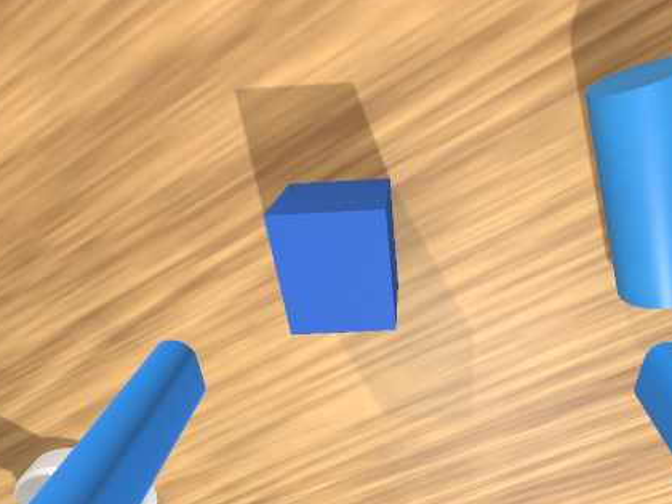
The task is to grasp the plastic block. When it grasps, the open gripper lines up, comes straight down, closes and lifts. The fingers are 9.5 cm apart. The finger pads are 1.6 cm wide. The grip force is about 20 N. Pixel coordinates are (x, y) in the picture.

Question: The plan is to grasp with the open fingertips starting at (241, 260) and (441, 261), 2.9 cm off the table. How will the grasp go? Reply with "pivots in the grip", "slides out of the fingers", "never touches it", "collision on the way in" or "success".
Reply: success
